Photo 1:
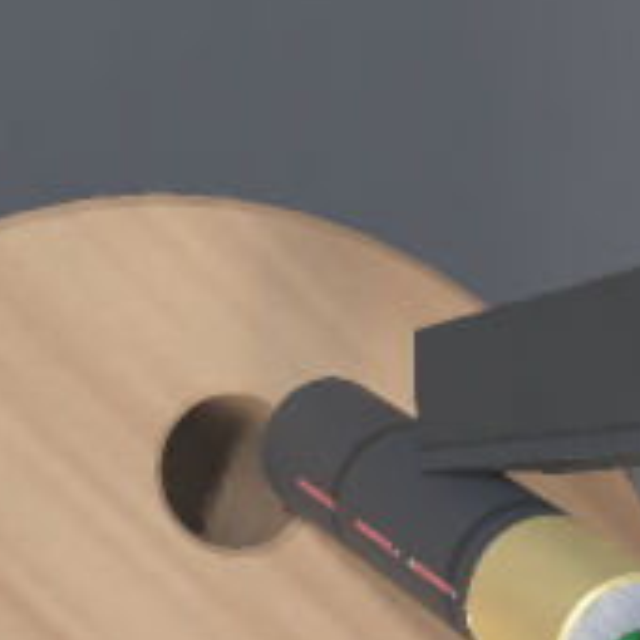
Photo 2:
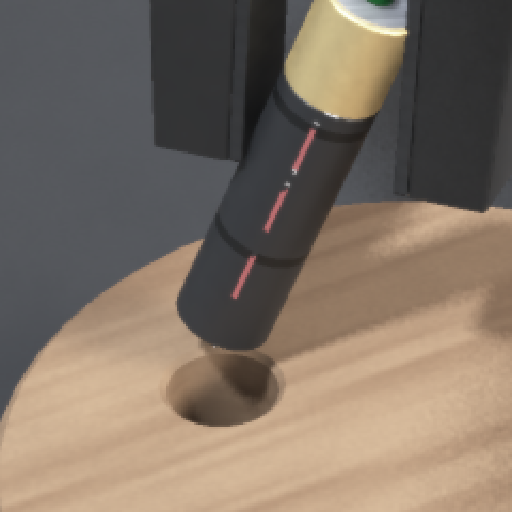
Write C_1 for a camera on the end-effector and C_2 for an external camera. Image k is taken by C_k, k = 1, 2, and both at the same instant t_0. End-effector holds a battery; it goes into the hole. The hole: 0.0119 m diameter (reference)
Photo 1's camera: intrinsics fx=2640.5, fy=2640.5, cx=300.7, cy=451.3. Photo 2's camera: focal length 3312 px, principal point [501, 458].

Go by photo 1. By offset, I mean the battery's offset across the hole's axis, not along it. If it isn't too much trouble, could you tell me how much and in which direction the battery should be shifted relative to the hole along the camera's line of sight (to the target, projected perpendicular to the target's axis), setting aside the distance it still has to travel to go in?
5 mm toward the camera

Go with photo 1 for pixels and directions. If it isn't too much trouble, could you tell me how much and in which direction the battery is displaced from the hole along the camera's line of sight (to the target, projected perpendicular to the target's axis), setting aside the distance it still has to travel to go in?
5 mm away from the camera

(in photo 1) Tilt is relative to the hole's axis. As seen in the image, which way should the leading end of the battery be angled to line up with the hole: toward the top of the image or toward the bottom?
bottom

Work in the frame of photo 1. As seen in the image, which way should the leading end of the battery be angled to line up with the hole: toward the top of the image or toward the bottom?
bottom

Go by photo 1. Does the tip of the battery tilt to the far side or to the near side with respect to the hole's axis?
Near side

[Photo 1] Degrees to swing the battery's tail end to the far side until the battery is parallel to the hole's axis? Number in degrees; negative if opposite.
-3.1
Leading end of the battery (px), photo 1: [322, 443]
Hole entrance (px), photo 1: [238, 470]
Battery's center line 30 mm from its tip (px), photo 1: [518, 578]
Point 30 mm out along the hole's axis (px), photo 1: [379, 444]
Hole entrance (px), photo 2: [222, 385]
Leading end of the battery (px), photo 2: [222, 318]
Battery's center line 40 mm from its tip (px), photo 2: [360, 28]
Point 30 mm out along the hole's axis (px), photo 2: [212, 156]
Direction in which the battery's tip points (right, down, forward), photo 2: [-0.39, 0.69, 0.61]
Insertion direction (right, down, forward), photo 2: [-0.02, 0.74, 0.67]
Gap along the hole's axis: 0.5 cm
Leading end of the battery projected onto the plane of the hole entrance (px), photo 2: [223, 351]
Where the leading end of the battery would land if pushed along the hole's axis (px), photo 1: [302, 446]

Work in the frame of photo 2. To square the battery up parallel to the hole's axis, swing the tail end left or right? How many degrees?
Left, 21.7 degrees

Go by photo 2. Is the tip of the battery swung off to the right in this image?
No.
